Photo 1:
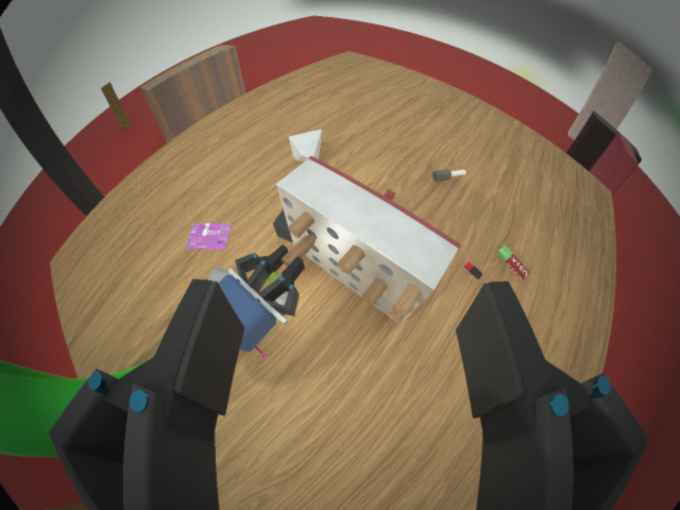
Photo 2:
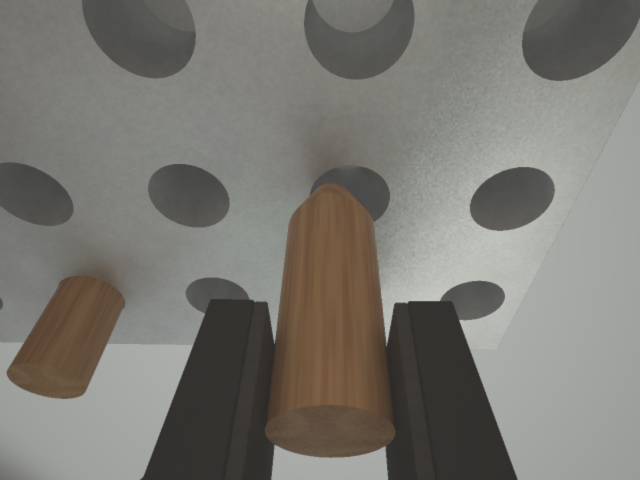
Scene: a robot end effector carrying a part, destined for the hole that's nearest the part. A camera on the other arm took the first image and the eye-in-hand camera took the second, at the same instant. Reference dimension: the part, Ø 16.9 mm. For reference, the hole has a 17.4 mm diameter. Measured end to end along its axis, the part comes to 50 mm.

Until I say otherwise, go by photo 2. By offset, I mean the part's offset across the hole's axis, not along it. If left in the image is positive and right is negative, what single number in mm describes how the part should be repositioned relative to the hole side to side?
-3.9 mm
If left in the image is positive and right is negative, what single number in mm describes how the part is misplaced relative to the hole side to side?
+3.9 mm
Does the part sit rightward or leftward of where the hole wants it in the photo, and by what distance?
Leftward, 3.9 mm
